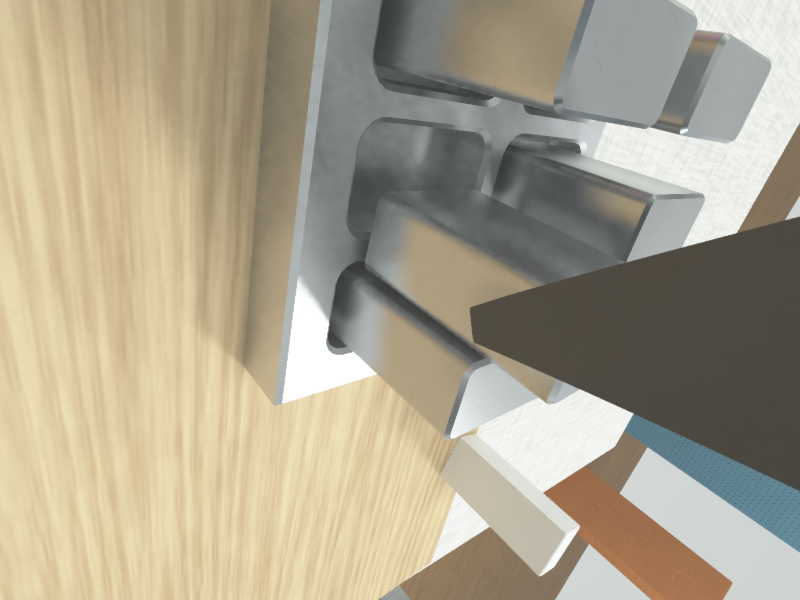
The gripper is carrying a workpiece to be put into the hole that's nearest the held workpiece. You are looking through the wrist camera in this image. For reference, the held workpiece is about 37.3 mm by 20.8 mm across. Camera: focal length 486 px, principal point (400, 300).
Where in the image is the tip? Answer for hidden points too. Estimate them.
(422, 226)

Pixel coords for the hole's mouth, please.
(425, 182)

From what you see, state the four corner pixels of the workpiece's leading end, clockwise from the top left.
(379, 194), (475, 191), (456, 251), (364, 266)

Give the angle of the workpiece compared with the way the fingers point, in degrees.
30.9

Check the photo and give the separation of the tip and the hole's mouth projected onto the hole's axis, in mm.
1.2

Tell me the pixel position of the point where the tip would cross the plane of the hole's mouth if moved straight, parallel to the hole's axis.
(419, 224)

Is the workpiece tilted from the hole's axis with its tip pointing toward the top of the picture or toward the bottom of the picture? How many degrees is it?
1.3° up

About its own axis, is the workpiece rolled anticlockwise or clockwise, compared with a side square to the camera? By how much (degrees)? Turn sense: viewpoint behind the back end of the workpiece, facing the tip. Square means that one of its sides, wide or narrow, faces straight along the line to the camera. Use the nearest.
24.3° anticlockwise

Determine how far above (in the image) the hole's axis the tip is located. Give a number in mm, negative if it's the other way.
-10.3

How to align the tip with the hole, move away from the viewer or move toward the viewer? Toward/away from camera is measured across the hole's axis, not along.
Toward

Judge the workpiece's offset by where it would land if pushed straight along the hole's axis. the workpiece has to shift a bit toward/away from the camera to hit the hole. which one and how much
toward, 5.6 mm

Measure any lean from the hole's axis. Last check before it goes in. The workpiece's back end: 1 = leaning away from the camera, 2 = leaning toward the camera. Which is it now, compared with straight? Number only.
1

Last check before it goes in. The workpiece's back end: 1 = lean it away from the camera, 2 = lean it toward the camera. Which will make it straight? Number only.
2
